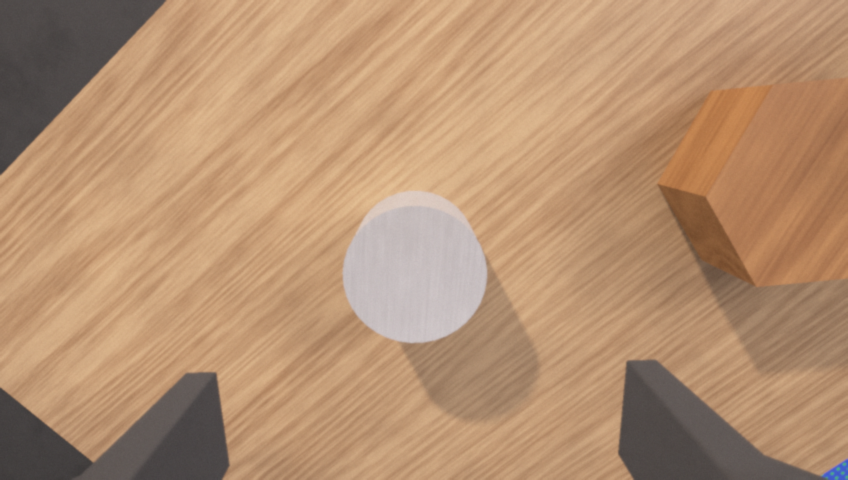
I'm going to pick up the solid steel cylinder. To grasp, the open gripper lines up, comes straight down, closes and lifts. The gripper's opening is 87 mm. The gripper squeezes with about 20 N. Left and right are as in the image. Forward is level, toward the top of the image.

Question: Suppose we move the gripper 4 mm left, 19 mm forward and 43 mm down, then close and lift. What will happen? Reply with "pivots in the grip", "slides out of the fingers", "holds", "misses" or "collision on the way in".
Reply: misses

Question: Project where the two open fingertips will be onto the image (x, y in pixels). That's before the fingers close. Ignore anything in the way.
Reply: (261, 275) and (555, 267)

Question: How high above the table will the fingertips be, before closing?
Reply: 40 mm

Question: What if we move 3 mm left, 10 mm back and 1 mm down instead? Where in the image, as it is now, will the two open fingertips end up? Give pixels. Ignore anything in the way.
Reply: (214, 458) and (600, 446)

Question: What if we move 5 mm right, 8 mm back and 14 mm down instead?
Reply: (268, 413) and (614, 403)
